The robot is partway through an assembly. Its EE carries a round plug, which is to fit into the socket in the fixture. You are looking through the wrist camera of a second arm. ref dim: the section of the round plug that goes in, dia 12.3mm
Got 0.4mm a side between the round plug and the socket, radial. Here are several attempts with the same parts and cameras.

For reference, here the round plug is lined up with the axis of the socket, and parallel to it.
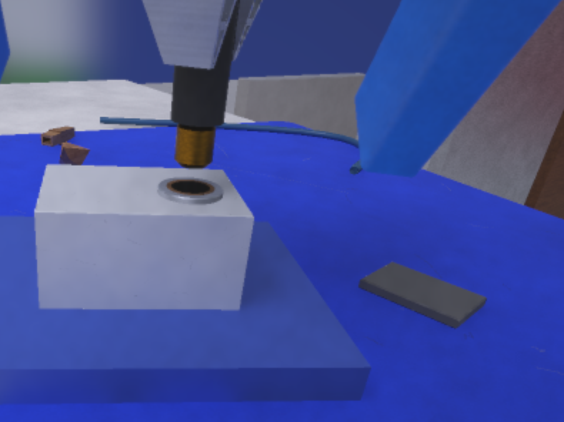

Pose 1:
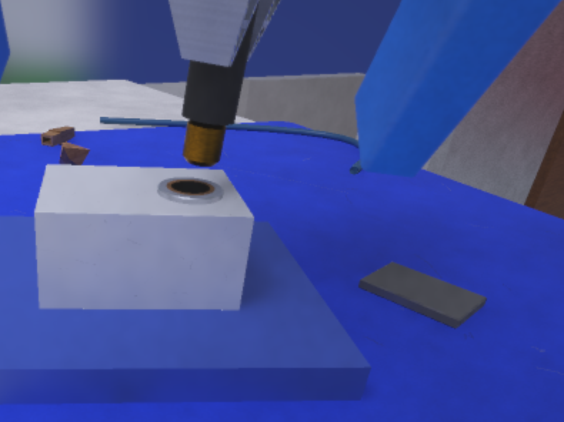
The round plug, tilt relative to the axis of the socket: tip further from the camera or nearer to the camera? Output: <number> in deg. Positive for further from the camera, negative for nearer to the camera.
-1
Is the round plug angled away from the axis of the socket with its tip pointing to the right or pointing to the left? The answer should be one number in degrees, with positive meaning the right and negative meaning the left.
-4
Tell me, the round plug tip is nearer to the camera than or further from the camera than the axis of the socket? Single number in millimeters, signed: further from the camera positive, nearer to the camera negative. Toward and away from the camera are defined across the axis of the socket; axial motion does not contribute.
0.3
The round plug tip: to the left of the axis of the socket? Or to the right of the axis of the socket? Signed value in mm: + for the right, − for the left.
2.3
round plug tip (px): (200, 162)
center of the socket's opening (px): (190, 187)
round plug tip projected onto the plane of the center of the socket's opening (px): (197, 187)

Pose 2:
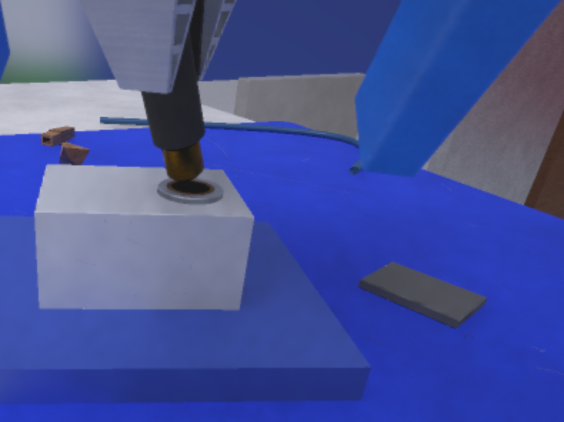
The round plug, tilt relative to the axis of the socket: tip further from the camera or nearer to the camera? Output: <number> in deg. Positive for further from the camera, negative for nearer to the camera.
15
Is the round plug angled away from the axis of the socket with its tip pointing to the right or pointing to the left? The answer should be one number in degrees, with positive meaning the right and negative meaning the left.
14
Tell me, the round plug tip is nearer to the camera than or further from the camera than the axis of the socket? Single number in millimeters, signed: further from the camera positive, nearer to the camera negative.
0.6
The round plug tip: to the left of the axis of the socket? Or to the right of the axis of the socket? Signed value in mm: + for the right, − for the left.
-1.8
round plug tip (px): (186, 174)
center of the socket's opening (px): (190, 187)
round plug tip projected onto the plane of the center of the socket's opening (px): (185, 186)

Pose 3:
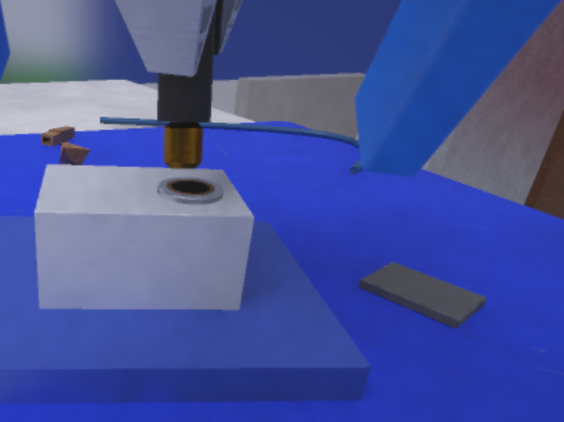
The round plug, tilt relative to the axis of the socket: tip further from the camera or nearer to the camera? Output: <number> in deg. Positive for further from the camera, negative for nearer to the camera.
-12
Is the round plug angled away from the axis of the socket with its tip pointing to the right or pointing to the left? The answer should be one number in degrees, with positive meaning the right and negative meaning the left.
4
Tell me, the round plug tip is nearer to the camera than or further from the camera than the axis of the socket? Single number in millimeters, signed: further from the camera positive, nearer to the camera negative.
-3.5
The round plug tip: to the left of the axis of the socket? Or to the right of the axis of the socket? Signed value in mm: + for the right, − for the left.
-3.2
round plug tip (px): (182, 168)
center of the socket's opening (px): (190, 187)
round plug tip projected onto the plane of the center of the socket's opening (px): (180, 189)
